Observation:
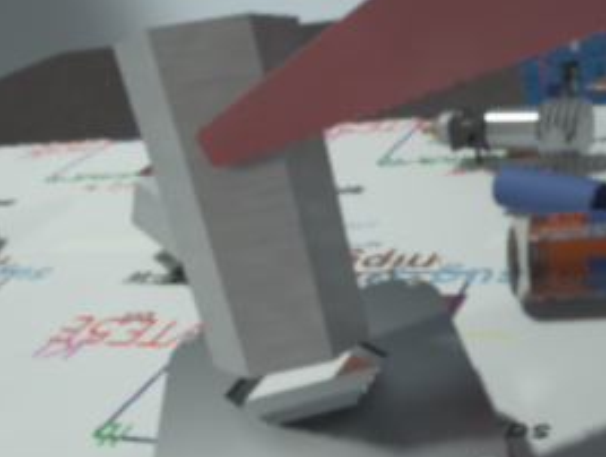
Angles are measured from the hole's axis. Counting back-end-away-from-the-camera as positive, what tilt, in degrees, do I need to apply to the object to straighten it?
-14 degrees
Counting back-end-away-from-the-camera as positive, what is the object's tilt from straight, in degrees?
14 degrees
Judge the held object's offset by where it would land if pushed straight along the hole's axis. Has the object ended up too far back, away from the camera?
Yes
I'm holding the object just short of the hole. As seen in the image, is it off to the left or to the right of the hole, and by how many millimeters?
To the left, 1.1 mm
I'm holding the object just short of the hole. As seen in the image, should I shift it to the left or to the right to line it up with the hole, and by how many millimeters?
To the right, 1.1 mm
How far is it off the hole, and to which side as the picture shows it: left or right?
1.1 mm to the left
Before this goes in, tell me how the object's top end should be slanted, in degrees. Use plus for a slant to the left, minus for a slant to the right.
+4°
